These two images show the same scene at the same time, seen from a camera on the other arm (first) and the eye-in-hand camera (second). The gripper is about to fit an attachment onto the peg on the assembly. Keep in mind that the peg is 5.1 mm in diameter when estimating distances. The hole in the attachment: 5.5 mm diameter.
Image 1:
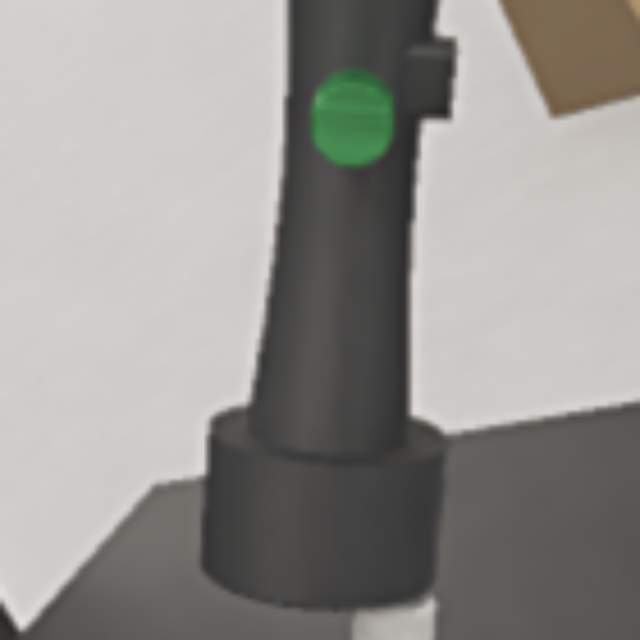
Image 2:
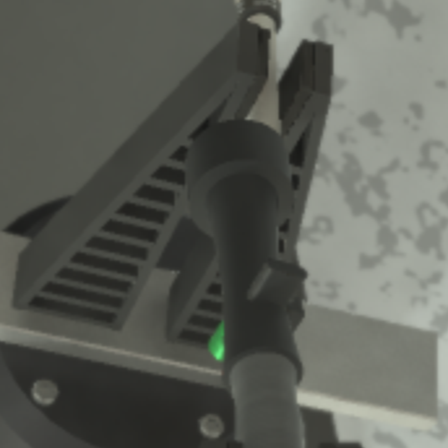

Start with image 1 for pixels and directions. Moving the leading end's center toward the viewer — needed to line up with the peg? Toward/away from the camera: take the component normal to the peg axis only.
Yes
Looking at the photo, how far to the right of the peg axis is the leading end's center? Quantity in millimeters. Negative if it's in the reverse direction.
-5.2
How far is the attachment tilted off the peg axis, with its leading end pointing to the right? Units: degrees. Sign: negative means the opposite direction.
-1
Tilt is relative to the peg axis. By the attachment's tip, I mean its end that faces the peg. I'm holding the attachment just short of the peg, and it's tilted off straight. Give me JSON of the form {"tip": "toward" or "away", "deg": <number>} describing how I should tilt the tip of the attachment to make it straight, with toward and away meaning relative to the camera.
{"tip": "away", "deg": 6}
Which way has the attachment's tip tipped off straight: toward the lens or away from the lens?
Toward the lens, by 6°.
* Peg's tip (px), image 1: [396, 596]
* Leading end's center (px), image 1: [317, 572]
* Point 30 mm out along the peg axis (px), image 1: [429, 126]
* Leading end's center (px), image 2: [236, 160]
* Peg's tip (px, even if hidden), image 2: [264, 170]
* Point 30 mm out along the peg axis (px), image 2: [270, 325]
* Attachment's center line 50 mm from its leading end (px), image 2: [267, 416]
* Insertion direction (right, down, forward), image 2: [0.01, -0.84, 0.54]
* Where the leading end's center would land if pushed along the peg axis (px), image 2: [236, 155]
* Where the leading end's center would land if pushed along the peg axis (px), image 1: [316, 585]
